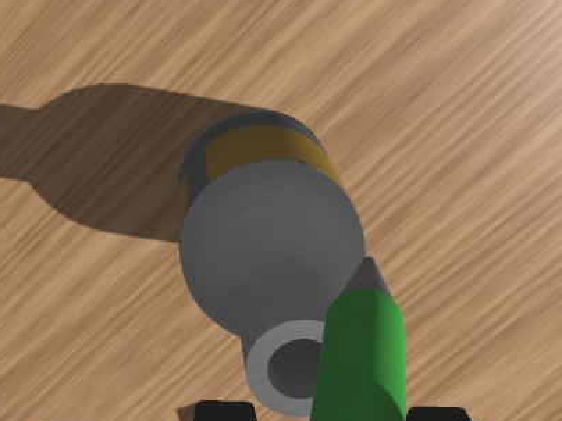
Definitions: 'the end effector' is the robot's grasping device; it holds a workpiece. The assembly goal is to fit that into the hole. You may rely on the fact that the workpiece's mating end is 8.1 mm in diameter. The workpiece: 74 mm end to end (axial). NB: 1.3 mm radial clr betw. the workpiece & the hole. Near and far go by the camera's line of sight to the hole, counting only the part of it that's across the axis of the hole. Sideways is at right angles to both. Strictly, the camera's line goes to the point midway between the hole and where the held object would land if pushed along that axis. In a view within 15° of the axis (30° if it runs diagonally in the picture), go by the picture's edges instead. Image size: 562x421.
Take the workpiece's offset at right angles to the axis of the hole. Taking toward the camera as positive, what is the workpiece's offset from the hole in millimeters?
20.1 mm

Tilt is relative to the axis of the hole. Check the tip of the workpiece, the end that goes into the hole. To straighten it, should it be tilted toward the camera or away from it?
Toward the camera

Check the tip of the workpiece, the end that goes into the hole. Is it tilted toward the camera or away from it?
Away from it

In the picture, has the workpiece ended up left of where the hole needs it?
No

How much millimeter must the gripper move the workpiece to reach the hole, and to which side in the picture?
14.0 mm to the left

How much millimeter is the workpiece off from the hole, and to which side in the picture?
14.0 mm to the right

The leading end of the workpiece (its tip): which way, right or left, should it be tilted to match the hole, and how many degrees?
Left, 11°

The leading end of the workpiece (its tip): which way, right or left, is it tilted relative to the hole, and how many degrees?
Right, 11°

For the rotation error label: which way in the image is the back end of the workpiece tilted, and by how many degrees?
Left, 11°
